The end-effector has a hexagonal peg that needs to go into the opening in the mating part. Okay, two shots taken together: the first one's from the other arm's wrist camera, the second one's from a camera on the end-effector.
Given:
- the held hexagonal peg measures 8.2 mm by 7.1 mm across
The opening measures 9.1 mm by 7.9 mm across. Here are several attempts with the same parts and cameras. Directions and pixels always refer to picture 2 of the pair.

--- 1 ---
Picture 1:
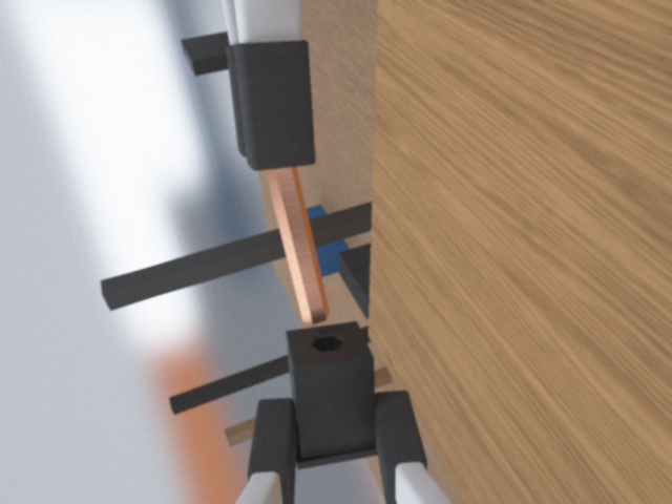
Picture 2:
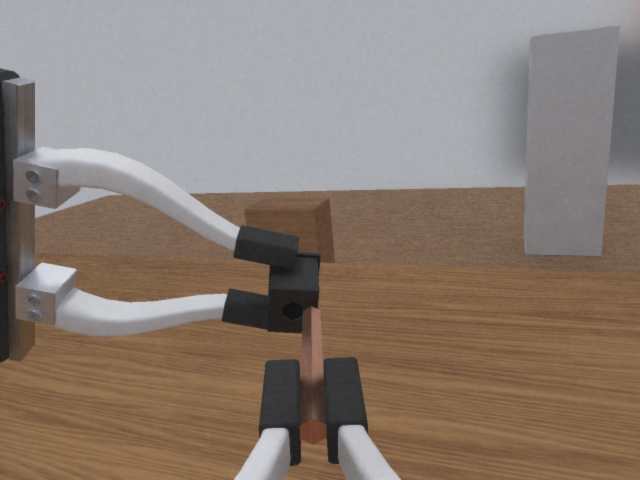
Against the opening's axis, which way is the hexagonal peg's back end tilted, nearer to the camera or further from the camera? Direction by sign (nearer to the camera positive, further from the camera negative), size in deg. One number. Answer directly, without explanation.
8.5
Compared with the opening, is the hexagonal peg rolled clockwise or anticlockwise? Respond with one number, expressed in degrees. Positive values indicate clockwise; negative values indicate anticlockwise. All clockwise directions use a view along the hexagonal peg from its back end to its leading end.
-6.2
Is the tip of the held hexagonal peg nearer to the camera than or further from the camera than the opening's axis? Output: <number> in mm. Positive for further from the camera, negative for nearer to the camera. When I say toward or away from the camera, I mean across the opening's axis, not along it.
-1.1
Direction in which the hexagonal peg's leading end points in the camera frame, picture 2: [-0.02, -0.27, 0.96]

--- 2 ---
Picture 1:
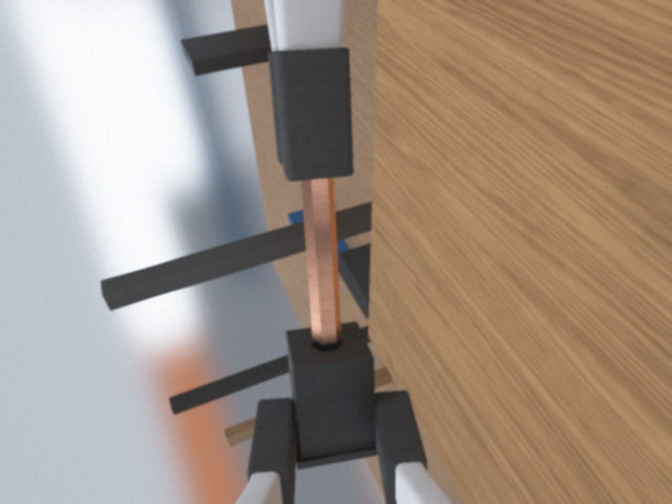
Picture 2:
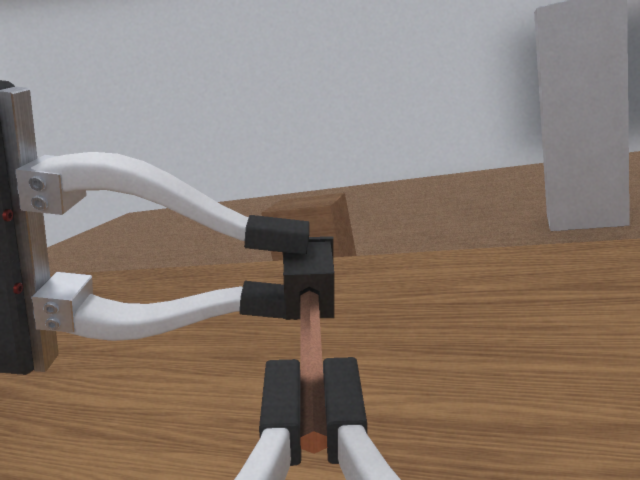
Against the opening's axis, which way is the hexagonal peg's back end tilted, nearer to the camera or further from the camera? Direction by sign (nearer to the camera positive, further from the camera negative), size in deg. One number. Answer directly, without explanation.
0.0
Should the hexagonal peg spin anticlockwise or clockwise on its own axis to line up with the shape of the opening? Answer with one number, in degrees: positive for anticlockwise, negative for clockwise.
0.0
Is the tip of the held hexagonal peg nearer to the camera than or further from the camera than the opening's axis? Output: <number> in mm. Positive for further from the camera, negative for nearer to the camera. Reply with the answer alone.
0.0
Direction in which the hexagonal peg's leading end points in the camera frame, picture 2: [-0.04, -0.41, 0.91]

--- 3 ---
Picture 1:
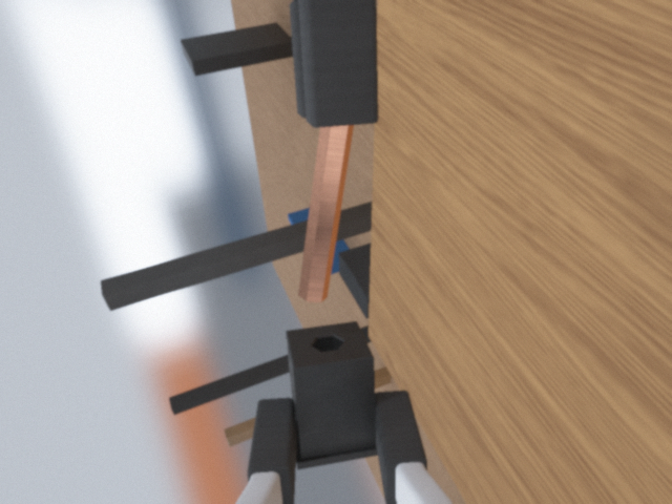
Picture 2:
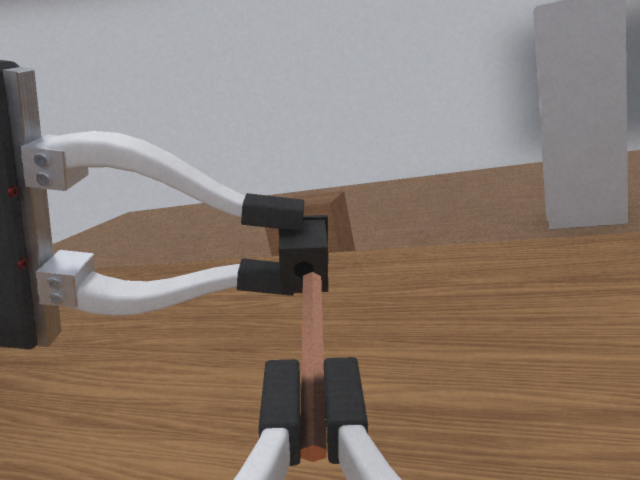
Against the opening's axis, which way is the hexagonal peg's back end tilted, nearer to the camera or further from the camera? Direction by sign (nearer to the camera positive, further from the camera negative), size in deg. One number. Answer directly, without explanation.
-11.0
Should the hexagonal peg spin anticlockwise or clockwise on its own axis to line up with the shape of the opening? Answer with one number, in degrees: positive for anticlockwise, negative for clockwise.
3.5
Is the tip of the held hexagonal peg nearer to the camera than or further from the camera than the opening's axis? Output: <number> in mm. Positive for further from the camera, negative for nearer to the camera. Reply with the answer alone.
-2.9
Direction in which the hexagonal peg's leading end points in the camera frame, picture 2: [-0.02, -0.58, 0.82]

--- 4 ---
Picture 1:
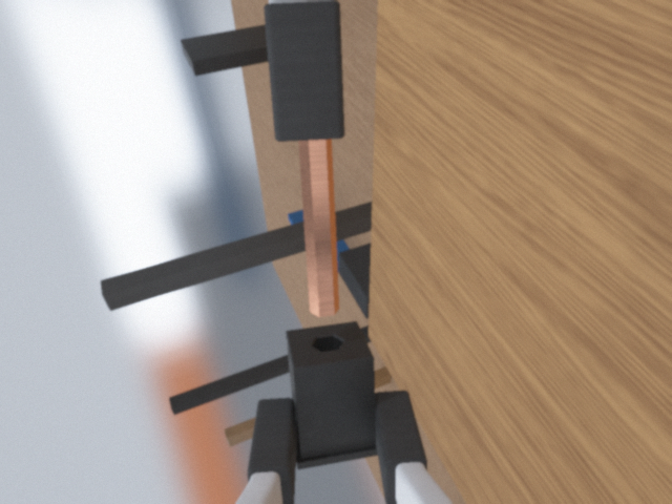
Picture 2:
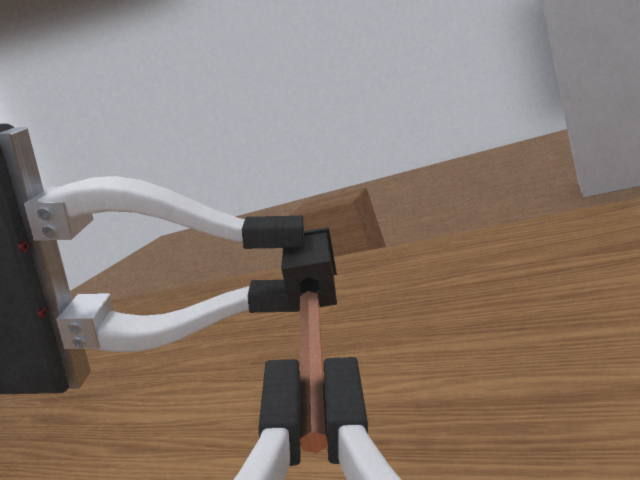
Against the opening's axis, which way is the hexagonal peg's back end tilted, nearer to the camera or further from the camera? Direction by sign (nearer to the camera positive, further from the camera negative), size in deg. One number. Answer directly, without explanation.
-0.3
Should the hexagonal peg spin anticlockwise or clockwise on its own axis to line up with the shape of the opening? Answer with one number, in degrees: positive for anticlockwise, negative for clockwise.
0.0
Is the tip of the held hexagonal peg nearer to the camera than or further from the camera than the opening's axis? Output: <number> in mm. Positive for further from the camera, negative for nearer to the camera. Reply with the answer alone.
-0.2
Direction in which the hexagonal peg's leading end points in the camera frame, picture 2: [-0.04, -0.41, 0.91]

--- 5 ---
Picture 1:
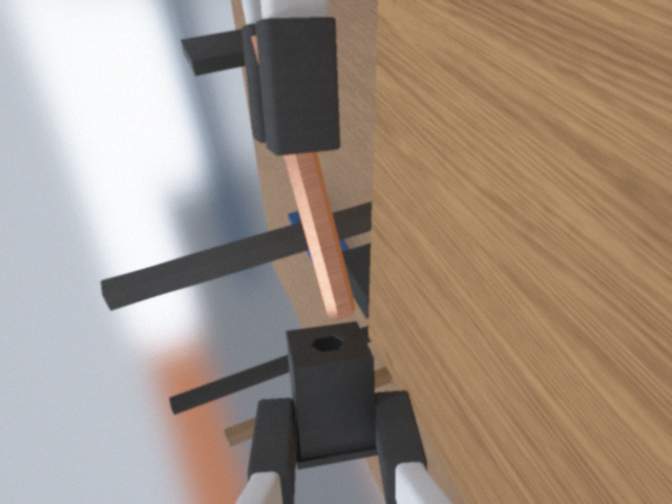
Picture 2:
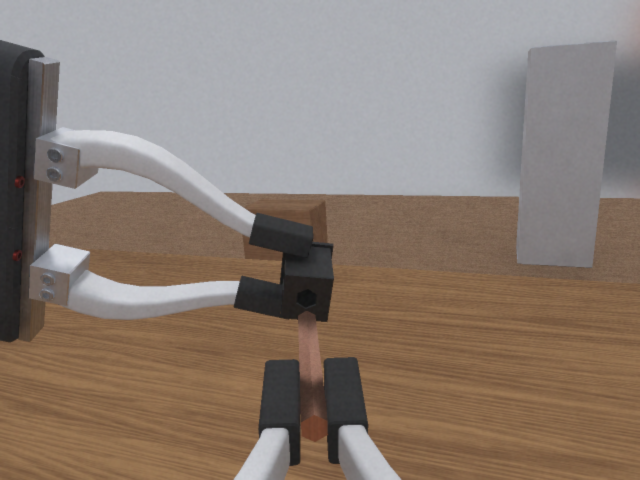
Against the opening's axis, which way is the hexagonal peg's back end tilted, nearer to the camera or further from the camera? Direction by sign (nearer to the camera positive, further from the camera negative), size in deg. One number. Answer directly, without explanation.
10.5
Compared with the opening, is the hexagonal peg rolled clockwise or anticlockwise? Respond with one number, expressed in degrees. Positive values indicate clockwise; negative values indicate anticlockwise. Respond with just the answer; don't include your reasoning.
-8.0
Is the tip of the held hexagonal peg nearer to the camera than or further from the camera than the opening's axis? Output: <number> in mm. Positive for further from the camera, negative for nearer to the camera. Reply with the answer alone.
4.7
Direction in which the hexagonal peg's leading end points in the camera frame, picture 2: [-0.05, -0.23, 0.97]

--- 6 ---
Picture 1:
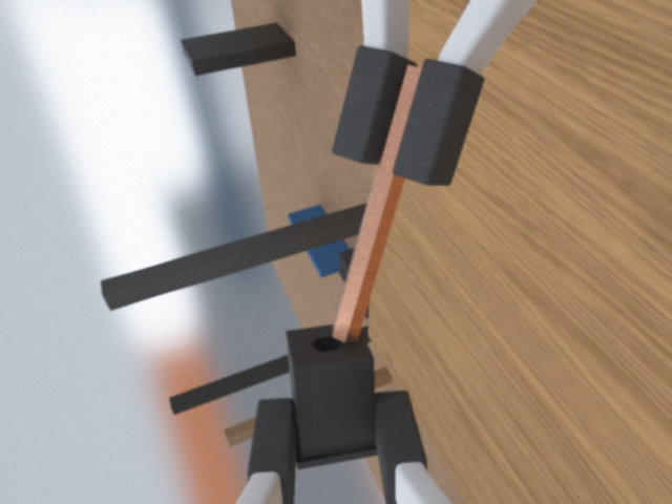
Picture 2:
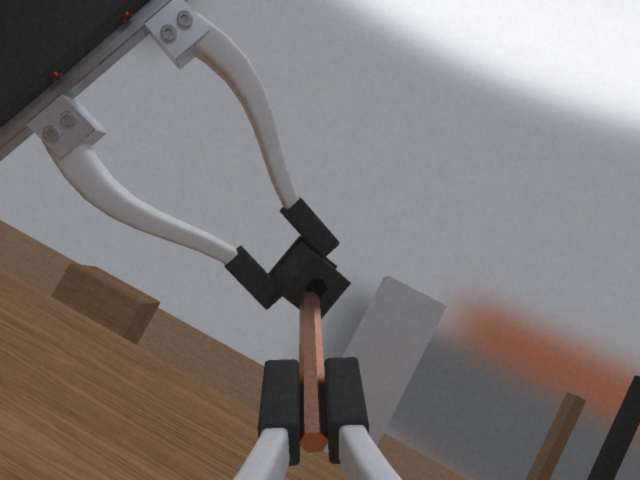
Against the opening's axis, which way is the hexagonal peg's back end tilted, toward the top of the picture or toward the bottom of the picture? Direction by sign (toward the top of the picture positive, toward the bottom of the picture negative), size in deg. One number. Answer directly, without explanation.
-14.2
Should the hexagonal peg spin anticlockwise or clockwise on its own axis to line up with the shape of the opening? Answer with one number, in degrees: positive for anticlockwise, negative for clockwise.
-20.2
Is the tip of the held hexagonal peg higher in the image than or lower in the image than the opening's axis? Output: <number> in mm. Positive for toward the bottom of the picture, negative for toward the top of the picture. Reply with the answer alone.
3.8
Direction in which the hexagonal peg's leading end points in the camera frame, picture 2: [-0.04, -0.41, 0.91]
